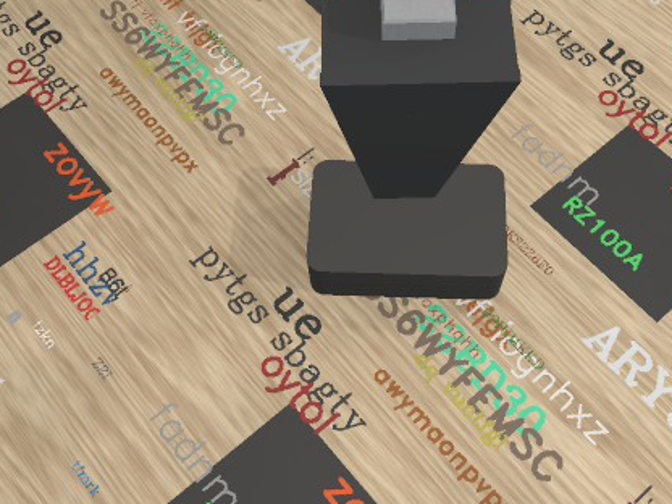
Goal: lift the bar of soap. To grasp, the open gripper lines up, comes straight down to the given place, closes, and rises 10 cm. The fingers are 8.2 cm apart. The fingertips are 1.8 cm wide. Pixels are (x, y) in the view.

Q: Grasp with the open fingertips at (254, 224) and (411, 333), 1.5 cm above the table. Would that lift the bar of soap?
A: No
